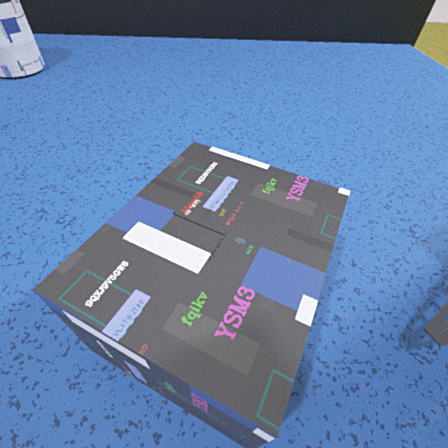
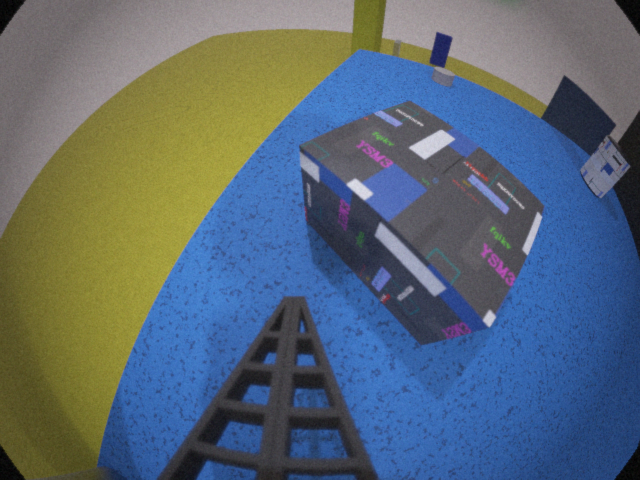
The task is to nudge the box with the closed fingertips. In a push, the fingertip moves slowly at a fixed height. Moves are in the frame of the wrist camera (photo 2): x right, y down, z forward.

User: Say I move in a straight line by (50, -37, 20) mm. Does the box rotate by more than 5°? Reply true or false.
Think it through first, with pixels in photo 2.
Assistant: The push goes from (295, 303) to (402, 216).
In photo 2, it goes mostly right.
The center of mass is at (423, 211). Projected to the push's height, it's at (437, 188).
The push's line passes through the center of mass.
Pushing right, through the center of mass, slides it with almost no turn.
Answer: false

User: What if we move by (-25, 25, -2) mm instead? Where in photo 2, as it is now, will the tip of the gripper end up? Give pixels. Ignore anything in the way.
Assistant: (238, 355)

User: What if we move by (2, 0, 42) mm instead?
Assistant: (305, 284)

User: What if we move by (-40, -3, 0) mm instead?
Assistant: (203, 290)

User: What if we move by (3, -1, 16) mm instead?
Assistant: (305, 292)
